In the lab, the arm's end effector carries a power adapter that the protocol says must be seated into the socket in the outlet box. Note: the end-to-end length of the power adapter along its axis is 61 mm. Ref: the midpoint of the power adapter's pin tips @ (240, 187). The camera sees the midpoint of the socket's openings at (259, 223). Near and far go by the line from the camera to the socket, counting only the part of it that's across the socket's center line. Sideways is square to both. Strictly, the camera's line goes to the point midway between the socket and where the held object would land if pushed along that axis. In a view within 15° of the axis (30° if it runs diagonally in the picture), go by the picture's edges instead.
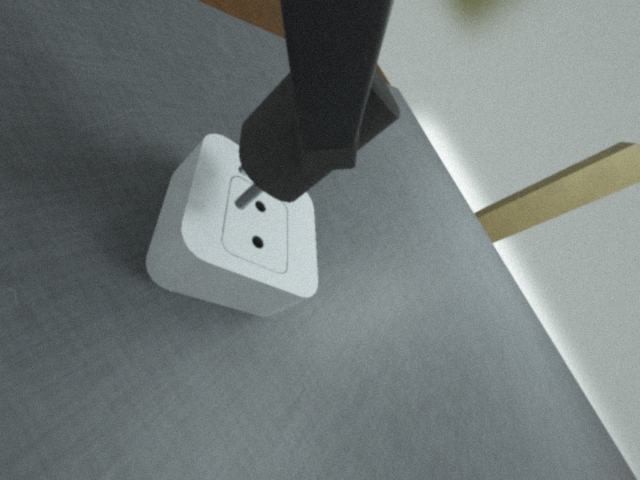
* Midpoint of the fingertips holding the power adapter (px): (318, 119)
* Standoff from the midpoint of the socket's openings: 11 mm
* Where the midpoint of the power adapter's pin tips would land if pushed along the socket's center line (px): (223, 202)
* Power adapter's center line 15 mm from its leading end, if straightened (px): (265, 165)
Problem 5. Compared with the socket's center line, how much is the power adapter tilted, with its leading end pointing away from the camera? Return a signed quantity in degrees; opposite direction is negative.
-5.2
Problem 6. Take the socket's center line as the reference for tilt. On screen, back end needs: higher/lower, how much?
Lower, 1.7°
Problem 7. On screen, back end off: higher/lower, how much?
Higher, 1.7°
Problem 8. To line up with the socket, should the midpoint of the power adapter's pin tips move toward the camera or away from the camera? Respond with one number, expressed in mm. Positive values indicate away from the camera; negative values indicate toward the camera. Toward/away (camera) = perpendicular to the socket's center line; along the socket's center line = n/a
8
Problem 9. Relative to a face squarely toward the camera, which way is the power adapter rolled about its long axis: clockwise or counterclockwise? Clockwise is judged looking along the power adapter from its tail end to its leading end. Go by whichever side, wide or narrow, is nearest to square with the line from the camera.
Counterclockwise
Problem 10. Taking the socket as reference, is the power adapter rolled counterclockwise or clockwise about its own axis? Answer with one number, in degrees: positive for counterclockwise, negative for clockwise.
-2.0
